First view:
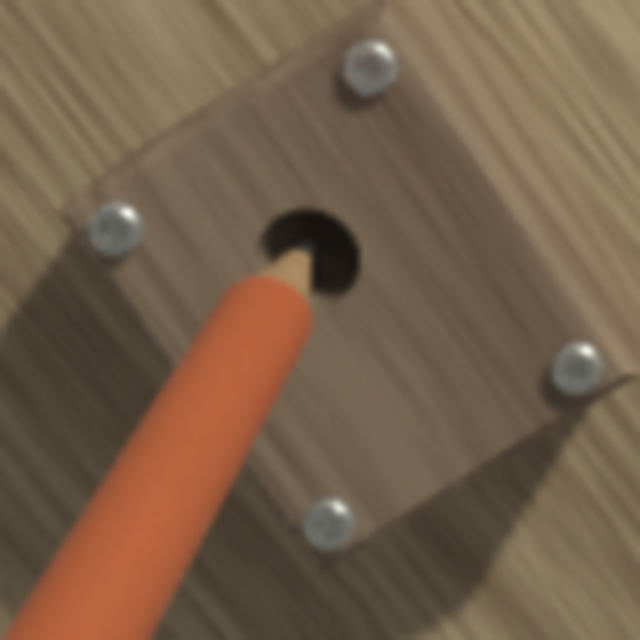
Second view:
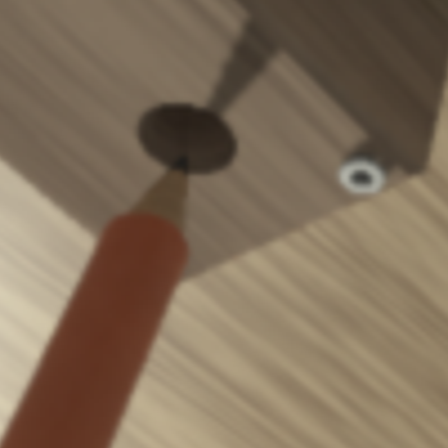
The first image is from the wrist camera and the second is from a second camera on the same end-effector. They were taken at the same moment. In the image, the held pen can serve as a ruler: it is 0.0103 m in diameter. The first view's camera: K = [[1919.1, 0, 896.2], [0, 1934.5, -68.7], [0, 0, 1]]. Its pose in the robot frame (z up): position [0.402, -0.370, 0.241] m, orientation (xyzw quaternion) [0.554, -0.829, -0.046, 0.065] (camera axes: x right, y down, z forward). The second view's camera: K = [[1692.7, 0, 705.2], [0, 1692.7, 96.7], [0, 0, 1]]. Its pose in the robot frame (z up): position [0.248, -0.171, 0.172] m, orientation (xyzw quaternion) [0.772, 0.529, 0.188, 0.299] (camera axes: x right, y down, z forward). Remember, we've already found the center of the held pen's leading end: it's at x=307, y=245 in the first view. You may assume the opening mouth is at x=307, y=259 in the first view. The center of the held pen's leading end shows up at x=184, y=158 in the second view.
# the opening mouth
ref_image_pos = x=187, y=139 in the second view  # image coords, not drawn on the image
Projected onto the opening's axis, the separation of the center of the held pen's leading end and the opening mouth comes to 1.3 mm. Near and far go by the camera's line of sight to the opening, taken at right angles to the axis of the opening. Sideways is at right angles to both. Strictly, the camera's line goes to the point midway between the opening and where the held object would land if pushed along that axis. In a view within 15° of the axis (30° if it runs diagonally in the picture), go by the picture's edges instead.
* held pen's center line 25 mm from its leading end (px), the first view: x=245, y=351
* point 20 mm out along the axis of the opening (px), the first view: x=262, y=317
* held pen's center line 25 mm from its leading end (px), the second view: x=127, y=285
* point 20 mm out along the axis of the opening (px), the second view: x=143, y=255
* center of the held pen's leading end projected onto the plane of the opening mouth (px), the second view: x=187, y=151
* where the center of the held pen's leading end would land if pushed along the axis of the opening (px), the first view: x=310, y=242

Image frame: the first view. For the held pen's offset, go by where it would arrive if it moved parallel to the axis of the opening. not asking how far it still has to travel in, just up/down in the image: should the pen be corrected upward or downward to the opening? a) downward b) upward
a

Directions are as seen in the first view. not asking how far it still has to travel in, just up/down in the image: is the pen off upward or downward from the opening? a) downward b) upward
b

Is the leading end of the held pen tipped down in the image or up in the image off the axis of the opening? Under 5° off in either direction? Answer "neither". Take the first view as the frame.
up

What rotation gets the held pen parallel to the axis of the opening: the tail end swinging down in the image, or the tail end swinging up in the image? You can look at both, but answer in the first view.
up

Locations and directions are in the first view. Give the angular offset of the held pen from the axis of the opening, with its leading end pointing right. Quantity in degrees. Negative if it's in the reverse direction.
1.3
